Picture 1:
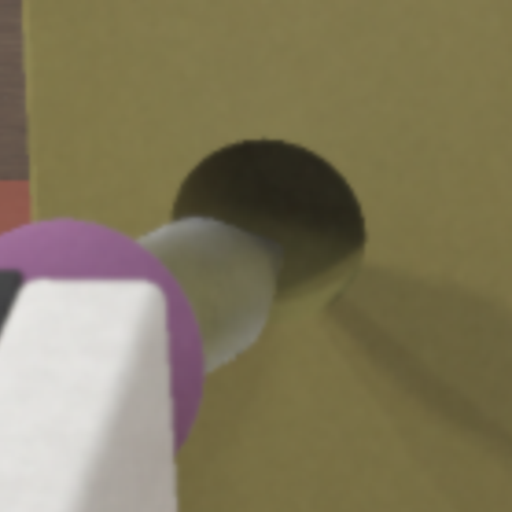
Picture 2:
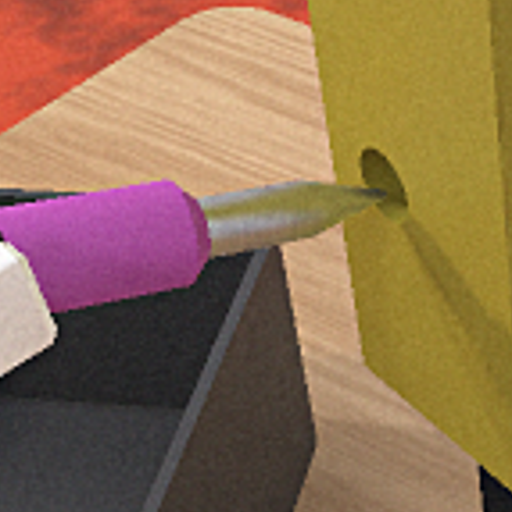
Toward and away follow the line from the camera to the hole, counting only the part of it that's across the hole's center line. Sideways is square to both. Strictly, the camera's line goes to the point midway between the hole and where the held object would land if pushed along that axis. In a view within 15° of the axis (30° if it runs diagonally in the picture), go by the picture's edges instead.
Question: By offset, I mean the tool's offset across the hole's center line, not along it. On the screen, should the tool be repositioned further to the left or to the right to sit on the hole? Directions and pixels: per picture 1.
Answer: It should be repositioned further to the left.

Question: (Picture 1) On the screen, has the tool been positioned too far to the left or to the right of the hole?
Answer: It has been positioned too far to the right.

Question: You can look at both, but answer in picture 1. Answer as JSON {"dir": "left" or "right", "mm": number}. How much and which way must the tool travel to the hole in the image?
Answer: {"dir": "left", "mm": 0.6}

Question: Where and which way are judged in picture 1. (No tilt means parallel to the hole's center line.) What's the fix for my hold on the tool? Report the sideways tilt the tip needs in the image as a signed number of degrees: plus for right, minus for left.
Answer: -12.0°

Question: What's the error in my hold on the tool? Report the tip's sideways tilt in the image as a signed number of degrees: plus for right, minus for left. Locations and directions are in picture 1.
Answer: 12.0°

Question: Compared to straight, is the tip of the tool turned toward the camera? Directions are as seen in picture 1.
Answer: No

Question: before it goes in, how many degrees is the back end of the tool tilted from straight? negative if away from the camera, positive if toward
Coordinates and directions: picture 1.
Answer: +6.1°
